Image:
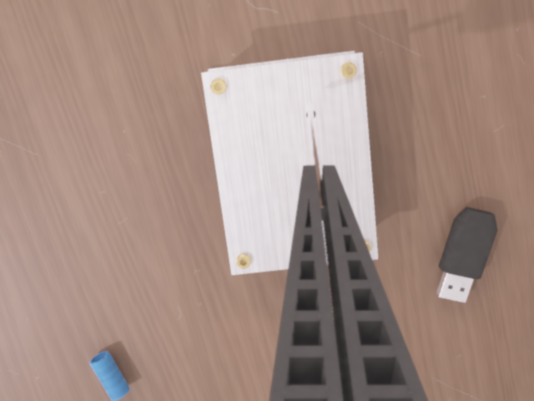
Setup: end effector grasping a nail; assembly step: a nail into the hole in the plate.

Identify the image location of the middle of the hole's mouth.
[311, 114]
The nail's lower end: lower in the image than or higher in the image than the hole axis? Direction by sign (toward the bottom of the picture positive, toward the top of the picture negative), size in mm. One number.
-5
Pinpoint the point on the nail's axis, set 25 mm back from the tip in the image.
[313, 139]
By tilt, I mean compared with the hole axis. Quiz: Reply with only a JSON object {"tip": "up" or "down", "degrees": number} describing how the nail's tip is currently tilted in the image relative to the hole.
{"tip": "up", "degrees": 22}
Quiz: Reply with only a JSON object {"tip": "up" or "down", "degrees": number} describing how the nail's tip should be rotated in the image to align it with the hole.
{"tip": "down", "degrees": 22}
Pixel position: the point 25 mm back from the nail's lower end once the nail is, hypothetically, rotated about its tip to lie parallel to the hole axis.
[313, 111]
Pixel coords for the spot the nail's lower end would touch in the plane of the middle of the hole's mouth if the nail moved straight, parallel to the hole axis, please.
[308, 100]
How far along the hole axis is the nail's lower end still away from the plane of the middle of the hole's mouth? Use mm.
Can't tell exactly when looking along the axis: about 4 to 27 mm. A side view would settle it.
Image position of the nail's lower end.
[309, 102]
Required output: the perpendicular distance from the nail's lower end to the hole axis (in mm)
5
